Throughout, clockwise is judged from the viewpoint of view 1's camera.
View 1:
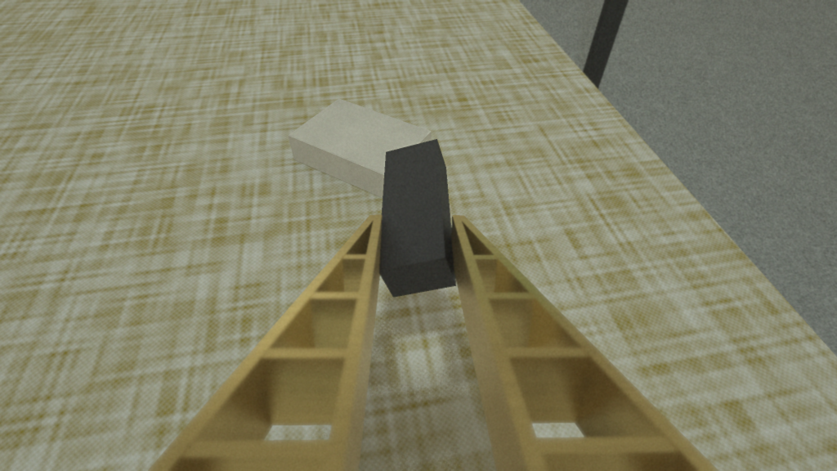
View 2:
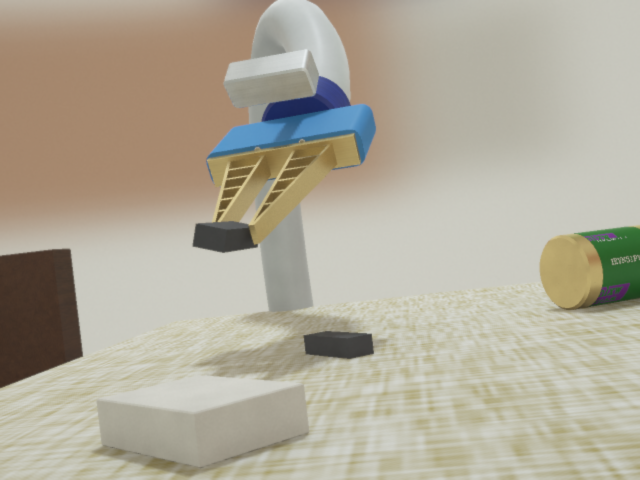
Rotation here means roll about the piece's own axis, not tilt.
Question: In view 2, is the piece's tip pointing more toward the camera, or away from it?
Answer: toward

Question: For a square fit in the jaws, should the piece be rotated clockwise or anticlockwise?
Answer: clockwise
